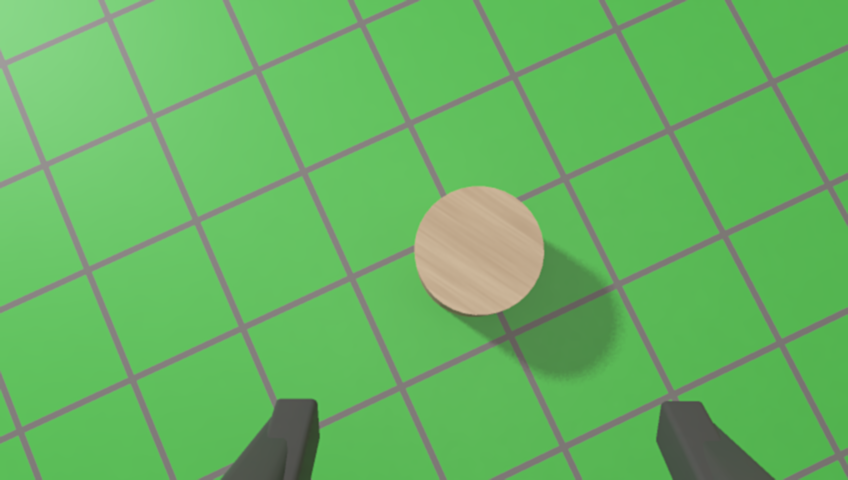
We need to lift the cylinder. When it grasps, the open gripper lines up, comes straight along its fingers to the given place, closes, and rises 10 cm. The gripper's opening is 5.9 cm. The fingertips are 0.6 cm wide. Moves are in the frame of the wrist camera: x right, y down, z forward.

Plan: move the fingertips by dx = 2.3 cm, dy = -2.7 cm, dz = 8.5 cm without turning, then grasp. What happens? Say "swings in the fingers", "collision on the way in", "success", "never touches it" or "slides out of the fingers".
collision on the way in
